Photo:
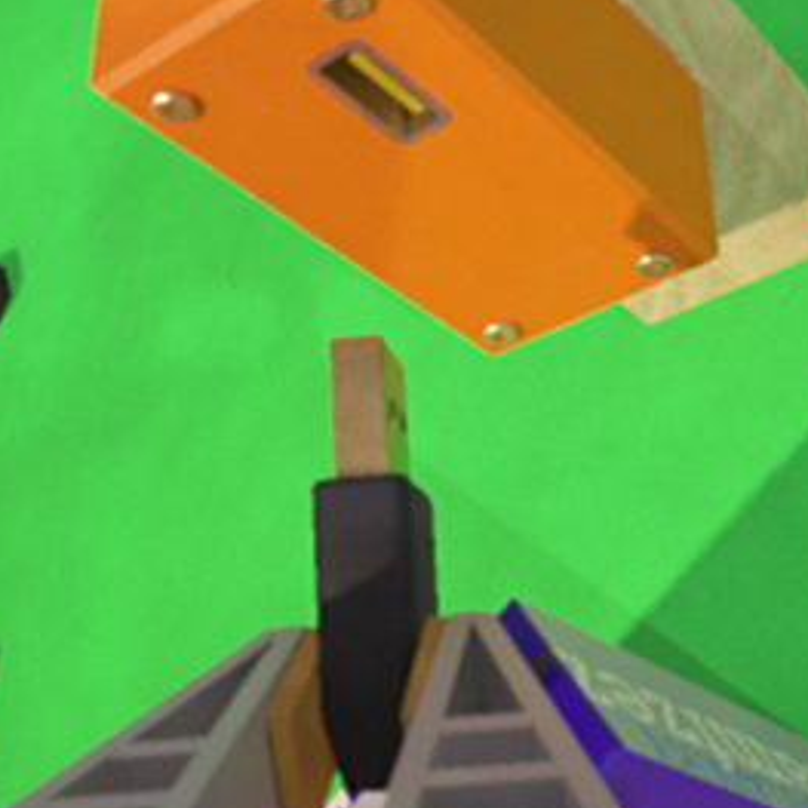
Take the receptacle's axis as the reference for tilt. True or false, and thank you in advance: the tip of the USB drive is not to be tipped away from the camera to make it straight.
False

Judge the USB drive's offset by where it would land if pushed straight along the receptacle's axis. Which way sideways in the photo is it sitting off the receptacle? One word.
left

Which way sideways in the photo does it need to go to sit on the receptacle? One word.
right

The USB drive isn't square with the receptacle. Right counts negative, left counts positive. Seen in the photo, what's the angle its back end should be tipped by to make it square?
3°

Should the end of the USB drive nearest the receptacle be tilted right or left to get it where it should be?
right

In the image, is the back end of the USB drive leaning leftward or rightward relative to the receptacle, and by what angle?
Rightward, 3°
